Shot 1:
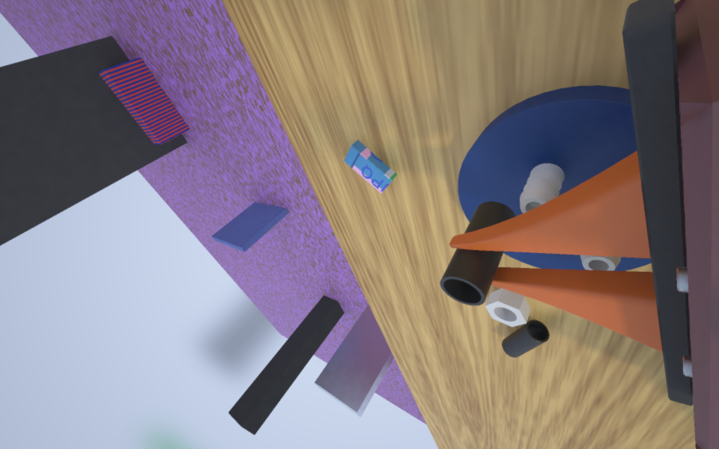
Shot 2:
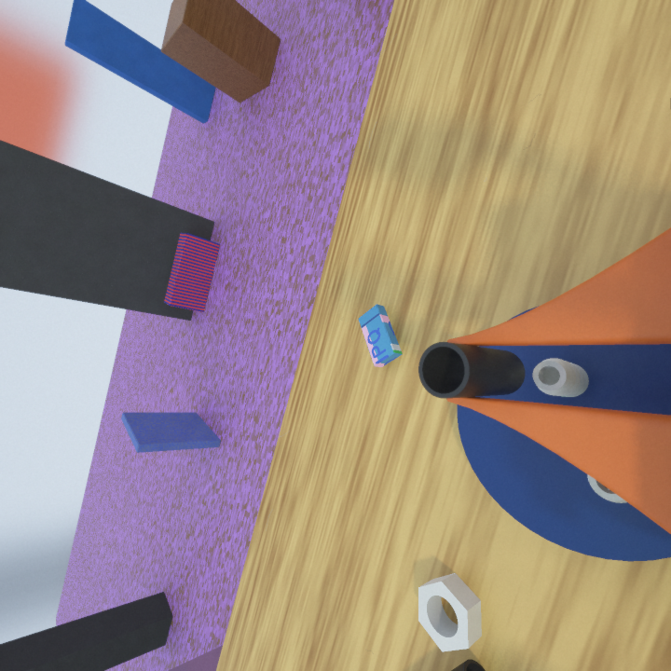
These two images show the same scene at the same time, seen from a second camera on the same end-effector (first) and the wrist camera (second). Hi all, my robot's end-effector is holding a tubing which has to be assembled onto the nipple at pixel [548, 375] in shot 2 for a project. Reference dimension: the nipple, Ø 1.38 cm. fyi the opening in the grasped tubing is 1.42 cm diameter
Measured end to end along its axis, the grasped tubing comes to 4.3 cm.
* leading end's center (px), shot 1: (495, 215)
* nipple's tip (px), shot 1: (534, 208)
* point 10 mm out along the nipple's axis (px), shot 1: (528, 223)
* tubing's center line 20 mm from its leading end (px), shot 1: (481, 247)
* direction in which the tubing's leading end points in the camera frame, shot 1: [0.52, -0.69, 0.51]
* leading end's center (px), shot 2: (501, 372)
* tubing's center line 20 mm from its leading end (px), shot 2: (477, 371)
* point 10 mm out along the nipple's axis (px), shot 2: (539, 373)
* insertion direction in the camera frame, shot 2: [0.73, 0.15, 0.67]
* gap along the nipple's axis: 3 mm
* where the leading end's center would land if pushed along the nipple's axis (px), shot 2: (505, 373)
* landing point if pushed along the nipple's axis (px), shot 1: (497, 211)

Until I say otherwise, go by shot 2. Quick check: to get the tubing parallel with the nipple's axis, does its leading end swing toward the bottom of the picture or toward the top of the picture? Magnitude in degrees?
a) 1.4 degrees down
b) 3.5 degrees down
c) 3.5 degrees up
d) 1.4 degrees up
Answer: b

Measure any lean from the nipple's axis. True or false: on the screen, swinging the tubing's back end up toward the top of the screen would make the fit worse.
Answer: False

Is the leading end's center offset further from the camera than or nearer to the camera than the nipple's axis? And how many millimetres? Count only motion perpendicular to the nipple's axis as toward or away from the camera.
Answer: 15 mm further

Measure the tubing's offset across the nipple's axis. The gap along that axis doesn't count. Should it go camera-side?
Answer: Yes.

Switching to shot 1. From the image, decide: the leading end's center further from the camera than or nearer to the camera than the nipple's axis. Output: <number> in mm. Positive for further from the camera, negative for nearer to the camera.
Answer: 8

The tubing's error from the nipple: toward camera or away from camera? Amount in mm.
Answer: Away from camera, 8 mm.

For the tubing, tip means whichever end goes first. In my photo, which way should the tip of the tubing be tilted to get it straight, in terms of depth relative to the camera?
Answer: Away from the camera
